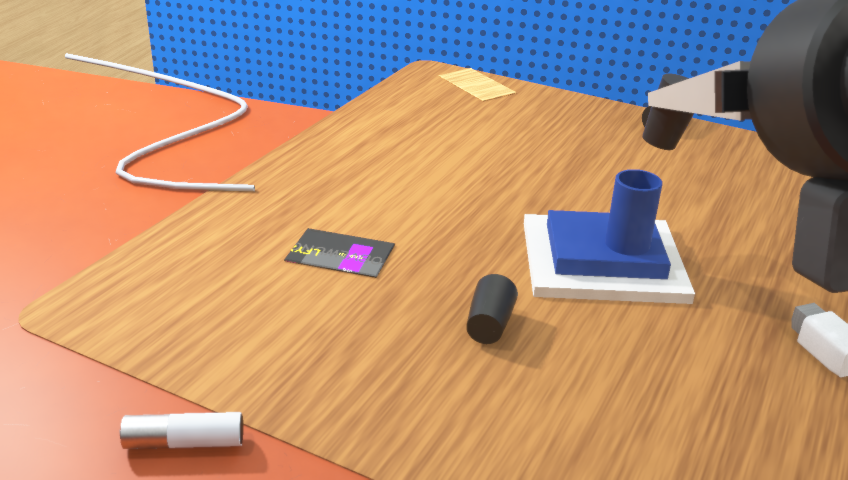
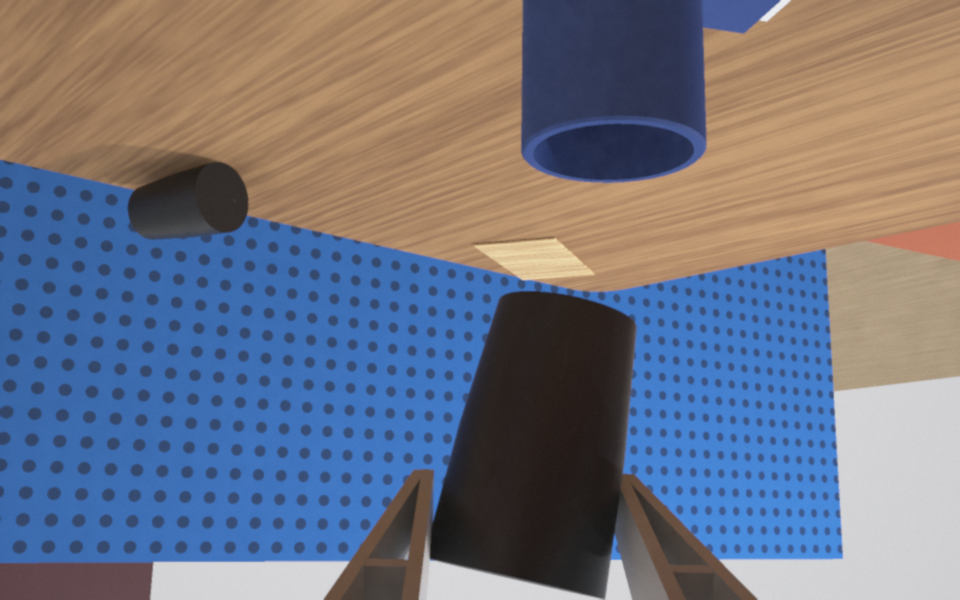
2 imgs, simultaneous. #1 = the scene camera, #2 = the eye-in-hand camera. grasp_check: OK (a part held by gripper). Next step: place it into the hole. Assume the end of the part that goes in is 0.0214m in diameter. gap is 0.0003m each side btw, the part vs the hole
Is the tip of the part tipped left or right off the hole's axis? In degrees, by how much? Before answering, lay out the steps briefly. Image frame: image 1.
Tip at x=658, y=141
10 mm back along its center line: x=665, y=125
If it were straight, that would be at x=662, y=124
The difference has a component of 3.9 px right
At about 1.95 px/mm, that's 3.9 / 1.95 = 2.0 mm
Its rear end leans asin(2.0 / 10) = 12° that way, so its tip points left
So: left, 12°
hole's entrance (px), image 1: x=639, y=179
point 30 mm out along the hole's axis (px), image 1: x=648, y=129
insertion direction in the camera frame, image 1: [-0.04, 0.85, 0.52]
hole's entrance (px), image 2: x=612, y=154
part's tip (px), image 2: x=567, y=315
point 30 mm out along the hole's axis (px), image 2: x=614, y=369
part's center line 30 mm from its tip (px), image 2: x=520, y=543
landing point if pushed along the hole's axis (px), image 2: x=567, y=148
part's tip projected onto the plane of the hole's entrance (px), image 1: x=651, y=180

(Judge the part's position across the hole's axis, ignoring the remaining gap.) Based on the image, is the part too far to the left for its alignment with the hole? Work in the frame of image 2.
Yes

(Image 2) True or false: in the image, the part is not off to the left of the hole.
False
